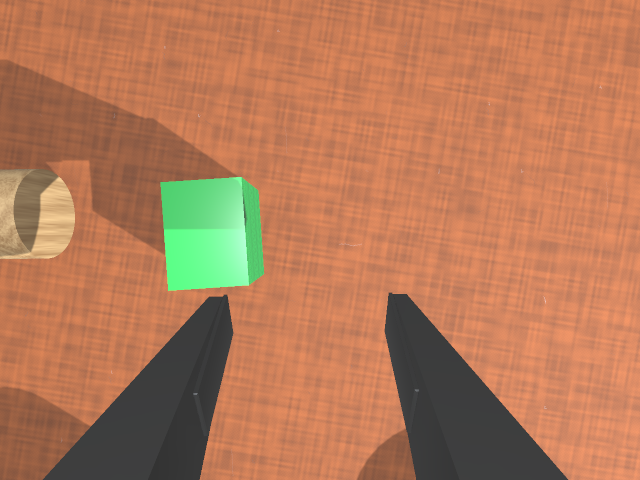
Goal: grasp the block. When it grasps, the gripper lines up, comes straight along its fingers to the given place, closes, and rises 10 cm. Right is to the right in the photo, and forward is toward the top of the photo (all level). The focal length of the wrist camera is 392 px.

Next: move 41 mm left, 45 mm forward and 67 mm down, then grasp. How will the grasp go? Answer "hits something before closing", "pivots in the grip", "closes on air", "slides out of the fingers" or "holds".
holds
